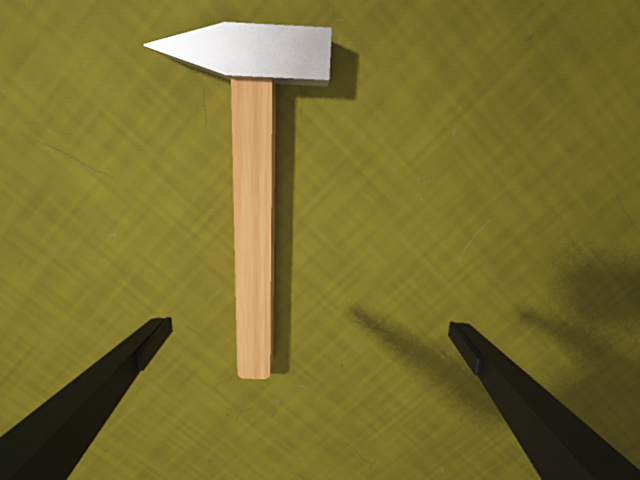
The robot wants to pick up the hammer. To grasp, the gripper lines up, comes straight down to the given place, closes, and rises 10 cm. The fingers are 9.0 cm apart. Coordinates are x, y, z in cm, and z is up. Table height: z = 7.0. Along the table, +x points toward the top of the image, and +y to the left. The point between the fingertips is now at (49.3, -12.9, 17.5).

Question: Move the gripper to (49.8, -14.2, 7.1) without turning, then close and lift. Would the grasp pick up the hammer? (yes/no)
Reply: no
